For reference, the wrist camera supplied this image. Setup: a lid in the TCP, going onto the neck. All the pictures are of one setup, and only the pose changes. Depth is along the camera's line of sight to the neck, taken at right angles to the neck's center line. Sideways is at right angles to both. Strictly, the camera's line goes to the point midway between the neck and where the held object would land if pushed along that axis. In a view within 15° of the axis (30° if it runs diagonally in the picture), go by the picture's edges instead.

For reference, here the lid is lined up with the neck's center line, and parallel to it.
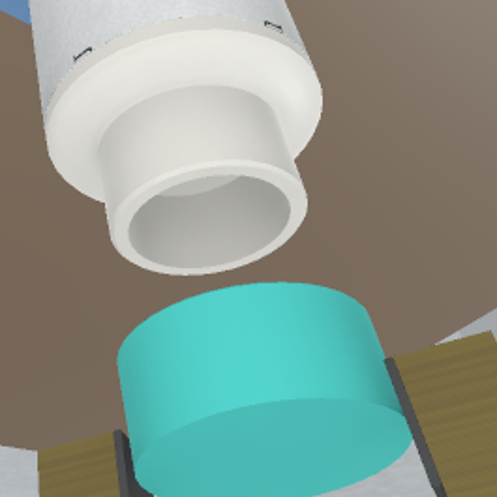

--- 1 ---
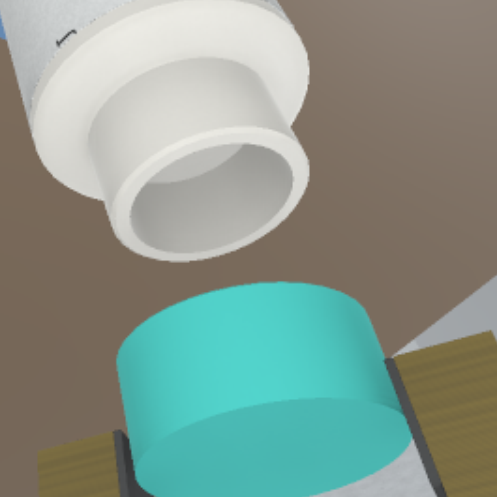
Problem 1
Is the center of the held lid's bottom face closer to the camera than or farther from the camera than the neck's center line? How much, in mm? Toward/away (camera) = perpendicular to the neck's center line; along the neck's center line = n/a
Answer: farther, 7.0 mm
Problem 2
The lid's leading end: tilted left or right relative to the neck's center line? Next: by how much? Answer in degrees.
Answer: right, 6 deg
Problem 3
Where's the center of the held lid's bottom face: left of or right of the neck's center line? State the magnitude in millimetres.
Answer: left, 4.3 mm
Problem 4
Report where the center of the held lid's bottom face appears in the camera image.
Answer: (240, 347)
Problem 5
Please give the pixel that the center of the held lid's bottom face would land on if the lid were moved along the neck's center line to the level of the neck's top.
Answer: (195, 235)
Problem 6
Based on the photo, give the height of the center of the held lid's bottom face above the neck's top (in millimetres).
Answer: 19.8 mm

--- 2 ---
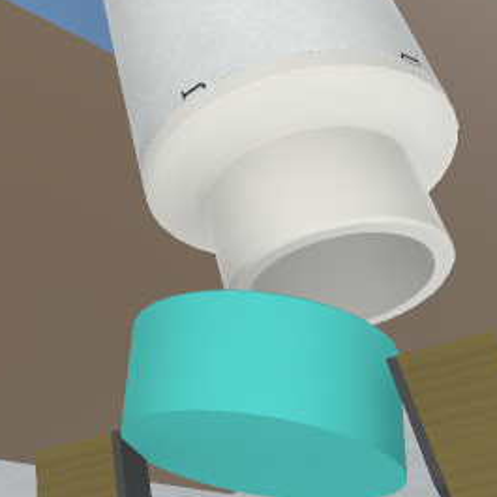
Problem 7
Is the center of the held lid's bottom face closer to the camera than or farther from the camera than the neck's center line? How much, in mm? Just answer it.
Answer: farther, 1.6 mm
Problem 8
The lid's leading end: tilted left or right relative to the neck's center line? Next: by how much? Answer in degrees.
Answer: right, 17 deg
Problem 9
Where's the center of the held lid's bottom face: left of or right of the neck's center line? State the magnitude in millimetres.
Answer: left, 12.9 mm
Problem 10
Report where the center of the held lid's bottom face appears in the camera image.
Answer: (260, 345)
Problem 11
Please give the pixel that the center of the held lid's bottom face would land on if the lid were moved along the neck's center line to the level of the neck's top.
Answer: (251, 311)
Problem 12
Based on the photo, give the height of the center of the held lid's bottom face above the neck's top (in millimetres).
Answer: 5.2 mm

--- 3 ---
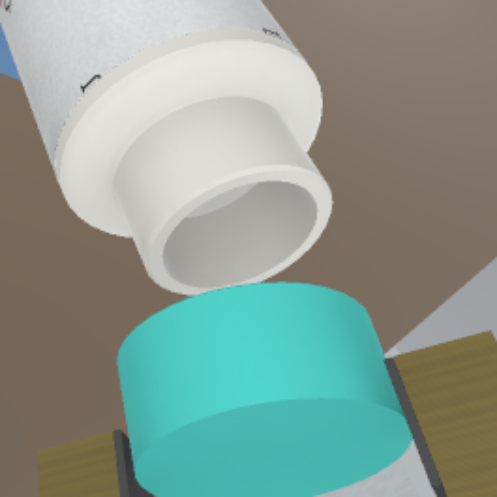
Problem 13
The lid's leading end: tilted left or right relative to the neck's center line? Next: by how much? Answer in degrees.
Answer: right, 10 deg
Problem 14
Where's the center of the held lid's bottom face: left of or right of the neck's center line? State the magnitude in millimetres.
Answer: left, 7.2 mm
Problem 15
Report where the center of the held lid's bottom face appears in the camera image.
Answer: (241, 347)
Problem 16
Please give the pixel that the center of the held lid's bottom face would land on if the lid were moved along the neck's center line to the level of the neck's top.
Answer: (194, 249)
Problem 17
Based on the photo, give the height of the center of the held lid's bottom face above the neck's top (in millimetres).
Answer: 17.4 mm

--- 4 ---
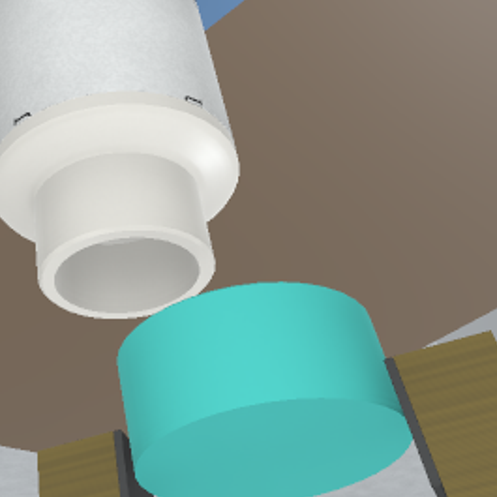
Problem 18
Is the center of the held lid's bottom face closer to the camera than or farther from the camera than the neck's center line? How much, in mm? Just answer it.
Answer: closer, 17.4 mm
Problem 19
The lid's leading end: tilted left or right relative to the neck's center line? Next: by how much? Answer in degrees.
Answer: left, 2 deg
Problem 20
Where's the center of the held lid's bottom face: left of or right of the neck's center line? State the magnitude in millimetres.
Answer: right, 15.7 mm
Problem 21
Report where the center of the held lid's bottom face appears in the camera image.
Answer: (241, 347)
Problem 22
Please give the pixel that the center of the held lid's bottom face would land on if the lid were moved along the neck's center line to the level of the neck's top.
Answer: (209, 209)
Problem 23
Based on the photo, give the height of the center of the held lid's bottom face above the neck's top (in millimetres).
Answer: 23.4 mm

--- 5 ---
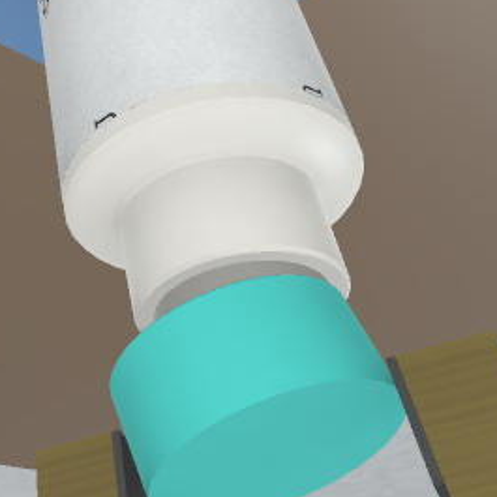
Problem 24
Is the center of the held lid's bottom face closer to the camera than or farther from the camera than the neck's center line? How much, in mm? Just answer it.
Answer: farther, 0.8 mm
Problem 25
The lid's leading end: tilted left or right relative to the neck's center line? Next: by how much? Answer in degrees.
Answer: left, 11 deg
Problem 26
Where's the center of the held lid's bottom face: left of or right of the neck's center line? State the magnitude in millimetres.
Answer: left, 3.4 mm
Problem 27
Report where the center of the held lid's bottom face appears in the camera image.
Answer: (227, 351)
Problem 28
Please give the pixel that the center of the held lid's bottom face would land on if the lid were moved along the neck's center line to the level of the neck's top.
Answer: (219, 315)
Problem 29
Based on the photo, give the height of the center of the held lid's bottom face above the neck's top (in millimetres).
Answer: 5.6 mm

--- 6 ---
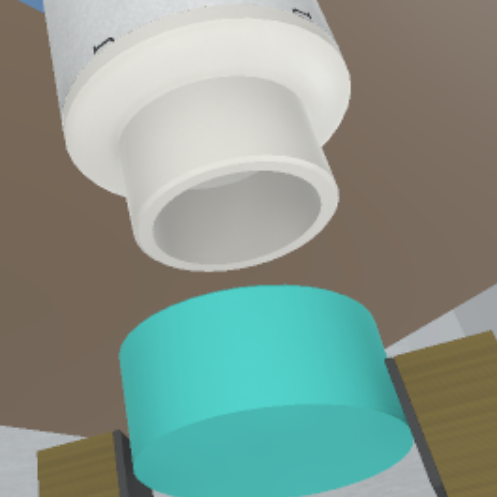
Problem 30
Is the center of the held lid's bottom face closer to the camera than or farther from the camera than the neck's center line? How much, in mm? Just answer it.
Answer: farther, 2.8 mm
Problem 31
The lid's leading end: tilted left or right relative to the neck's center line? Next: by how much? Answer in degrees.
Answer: right, 2 deg
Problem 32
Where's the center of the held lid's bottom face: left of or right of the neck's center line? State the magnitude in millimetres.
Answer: left, 3.8 mm
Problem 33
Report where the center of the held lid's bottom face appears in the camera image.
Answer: (244, 345)
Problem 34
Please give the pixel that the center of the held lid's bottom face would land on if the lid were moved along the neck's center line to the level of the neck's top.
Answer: (213, 235)
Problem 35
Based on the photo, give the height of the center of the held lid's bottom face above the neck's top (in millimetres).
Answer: 18.1 mm

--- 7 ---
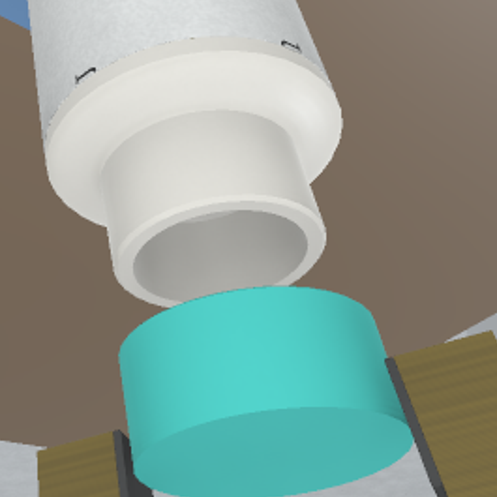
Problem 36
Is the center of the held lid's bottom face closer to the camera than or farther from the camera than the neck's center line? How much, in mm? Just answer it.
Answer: farther, 4.0 mm
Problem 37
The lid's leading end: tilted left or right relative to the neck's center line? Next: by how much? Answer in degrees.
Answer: right, 1 deg
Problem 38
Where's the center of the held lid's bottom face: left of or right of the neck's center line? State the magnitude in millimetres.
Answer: right, 0.4 mm
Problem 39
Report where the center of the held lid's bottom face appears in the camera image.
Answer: (244, 345)
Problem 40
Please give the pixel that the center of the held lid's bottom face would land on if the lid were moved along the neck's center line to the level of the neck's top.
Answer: (225, 272)
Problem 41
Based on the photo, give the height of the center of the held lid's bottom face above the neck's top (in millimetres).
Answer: 11.6 mm
